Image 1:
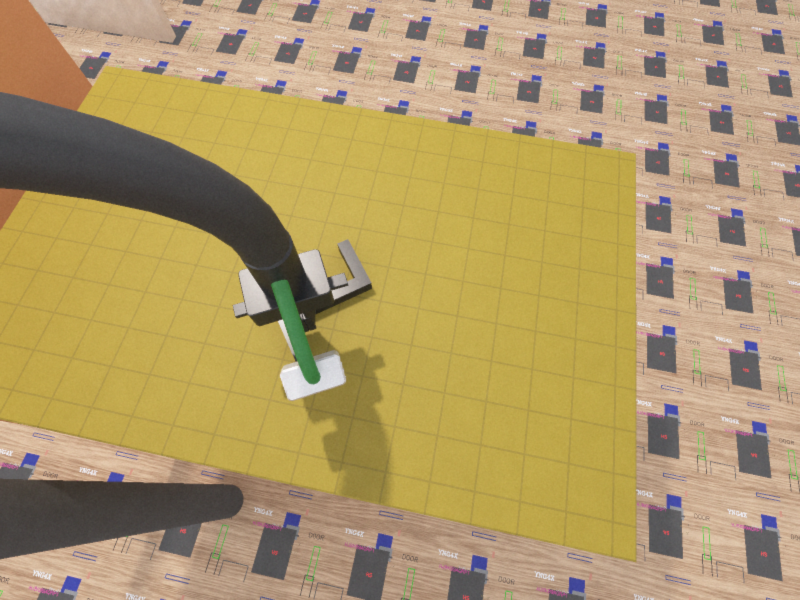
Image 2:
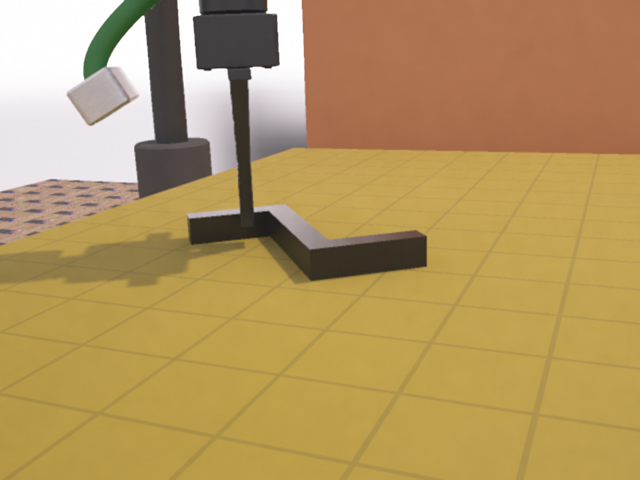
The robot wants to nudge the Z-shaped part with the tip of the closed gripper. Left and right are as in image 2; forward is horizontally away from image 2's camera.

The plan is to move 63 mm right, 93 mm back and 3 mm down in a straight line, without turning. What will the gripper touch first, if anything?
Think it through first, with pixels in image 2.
Path of the gripper's tip: (247, 224) to (352, 268)
Height above the table: 13 mm to 10 mm
After 39 mm, a finger hits the Z-shaped part at (283, 224).
Answer: The Z-shaped part
